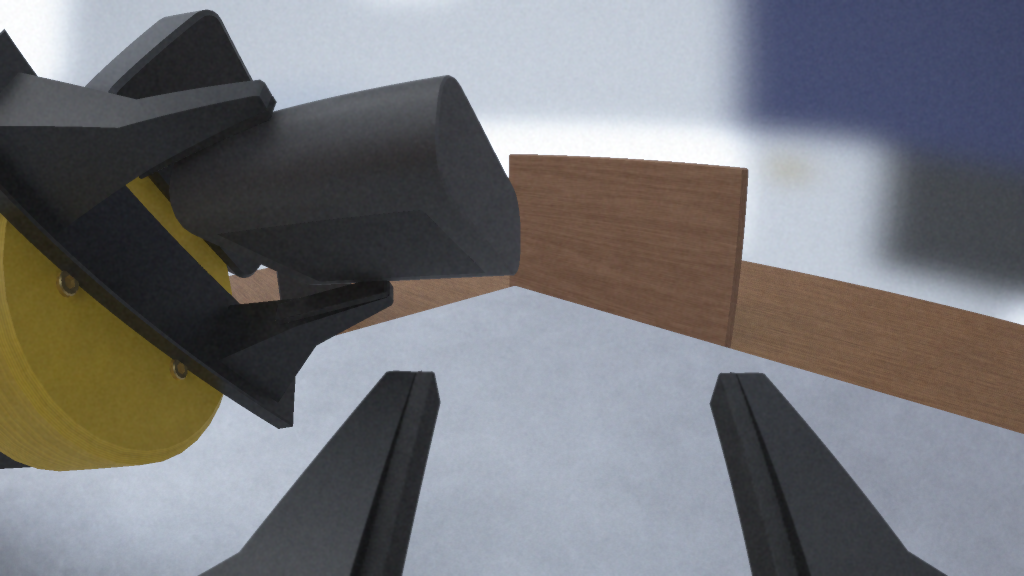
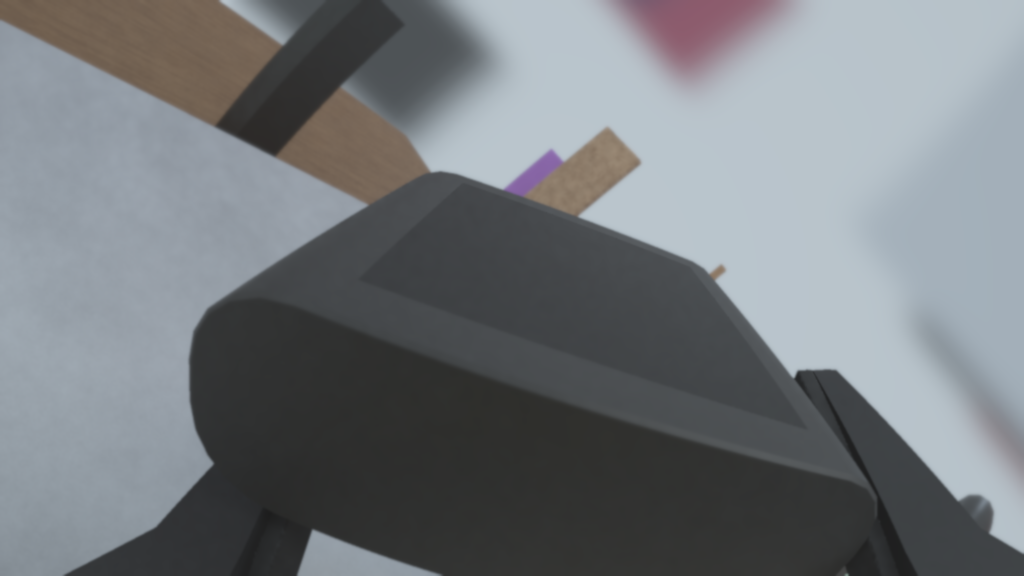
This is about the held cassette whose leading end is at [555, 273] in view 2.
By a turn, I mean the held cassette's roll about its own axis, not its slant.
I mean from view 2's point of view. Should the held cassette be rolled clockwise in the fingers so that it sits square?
no
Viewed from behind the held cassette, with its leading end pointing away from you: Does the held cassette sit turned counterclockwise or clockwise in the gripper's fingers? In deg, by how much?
20 degrees clockwise
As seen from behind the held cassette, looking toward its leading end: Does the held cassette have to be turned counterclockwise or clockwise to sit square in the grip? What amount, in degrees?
20 degrees counterclockwise
